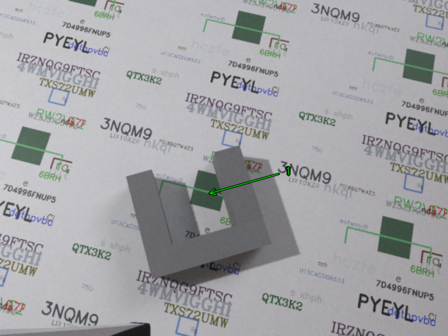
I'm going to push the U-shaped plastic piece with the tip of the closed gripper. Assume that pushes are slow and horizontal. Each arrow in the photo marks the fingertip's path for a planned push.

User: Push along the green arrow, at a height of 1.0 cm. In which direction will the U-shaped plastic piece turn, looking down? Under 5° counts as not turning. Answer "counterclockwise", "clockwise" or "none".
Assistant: counterclockwise

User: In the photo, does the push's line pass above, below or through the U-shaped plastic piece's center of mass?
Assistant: Above it

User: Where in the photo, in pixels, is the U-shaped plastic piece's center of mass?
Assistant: [199, 220]

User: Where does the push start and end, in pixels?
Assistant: From [278, 173] to [209, 193]
